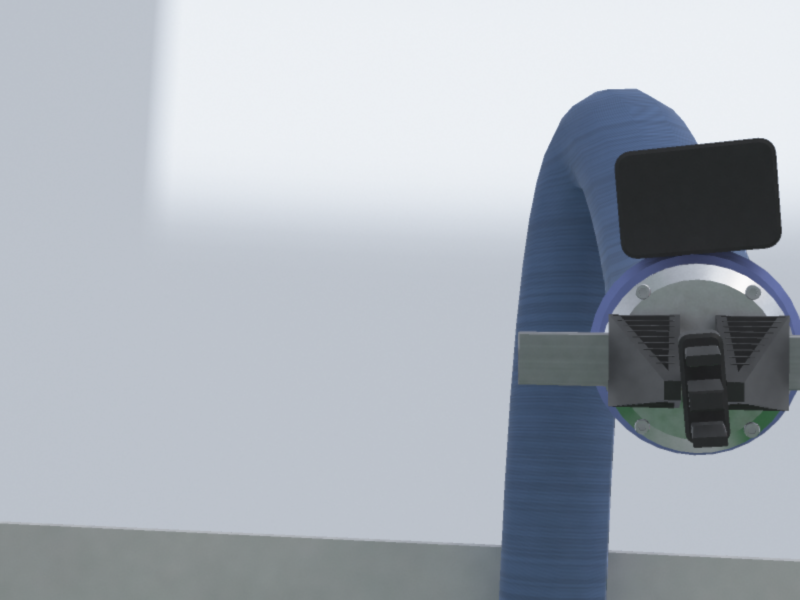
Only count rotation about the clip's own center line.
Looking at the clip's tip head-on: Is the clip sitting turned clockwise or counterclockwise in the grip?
counterclockwise
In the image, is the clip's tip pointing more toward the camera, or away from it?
toward
